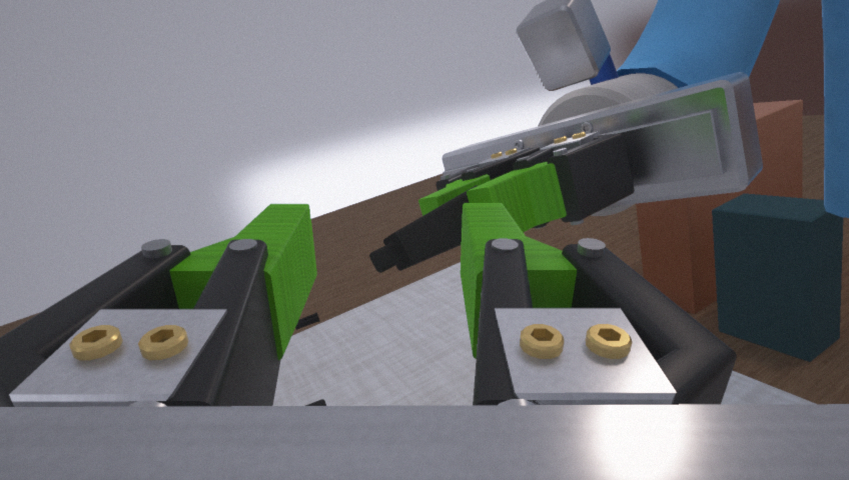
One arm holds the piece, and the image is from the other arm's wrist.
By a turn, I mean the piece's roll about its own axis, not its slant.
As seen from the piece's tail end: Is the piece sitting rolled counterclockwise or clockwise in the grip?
clockwise
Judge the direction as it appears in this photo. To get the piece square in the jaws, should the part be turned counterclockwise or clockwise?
clockwise
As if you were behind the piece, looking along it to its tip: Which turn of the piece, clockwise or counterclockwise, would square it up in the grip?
counterclockwise
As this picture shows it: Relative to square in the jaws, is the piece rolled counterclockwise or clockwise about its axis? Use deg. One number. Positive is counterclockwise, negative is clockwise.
17.1
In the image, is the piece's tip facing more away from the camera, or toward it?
toward
